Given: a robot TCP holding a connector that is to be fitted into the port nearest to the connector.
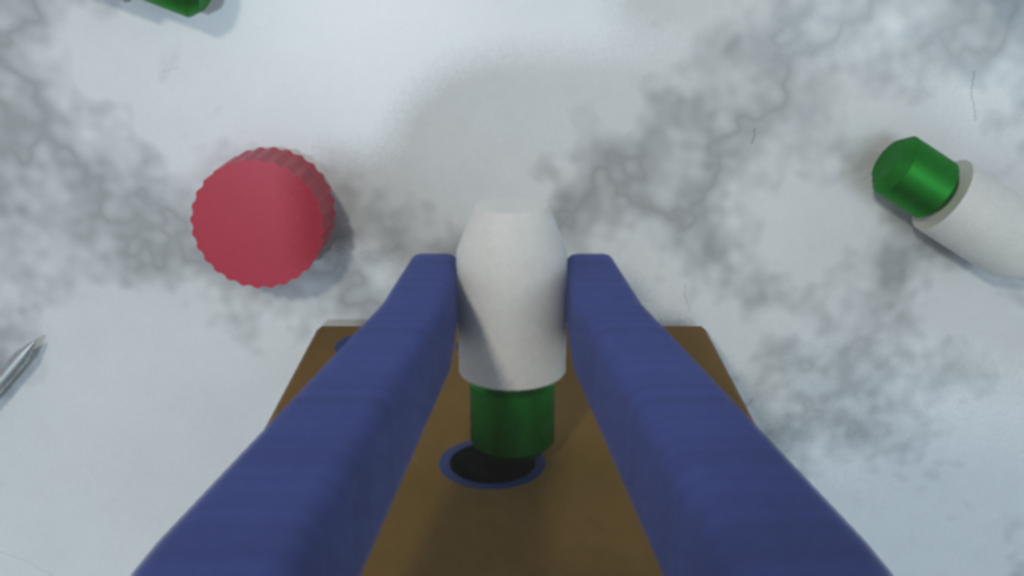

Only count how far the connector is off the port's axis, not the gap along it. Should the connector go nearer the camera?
Yes
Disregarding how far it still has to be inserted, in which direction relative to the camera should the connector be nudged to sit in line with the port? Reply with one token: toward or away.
toward
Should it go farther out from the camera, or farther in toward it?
Farther in toward the camera, 1.9 mm.
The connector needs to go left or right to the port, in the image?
Left
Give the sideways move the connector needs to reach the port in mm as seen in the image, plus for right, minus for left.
-3.2 mm
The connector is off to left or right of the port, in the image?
Right
